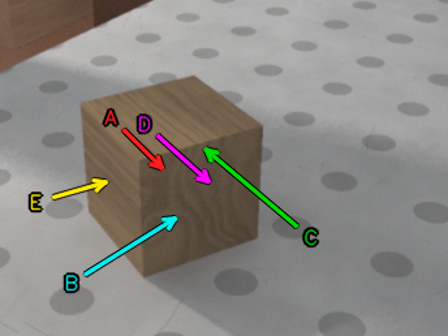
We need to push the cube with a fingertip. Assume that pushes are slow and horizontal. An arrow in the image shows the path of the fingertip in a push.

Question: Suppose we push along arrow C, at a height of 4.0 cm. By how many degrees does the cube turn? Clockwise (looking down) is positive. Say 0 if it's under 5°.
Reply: -34
